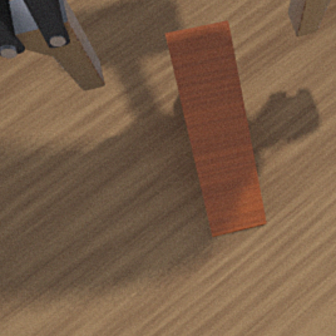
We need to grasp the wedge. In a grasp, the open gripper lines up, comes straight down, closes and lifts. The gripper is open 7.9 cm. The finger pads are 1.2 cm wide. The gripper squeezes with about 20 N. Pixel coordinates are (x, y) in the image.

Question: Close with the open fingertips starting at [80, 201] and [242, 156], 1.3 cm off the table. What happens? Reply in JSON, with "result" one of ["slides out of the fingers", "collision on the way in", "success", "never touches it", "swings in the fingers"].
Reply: {"result": "collision on the way in"}
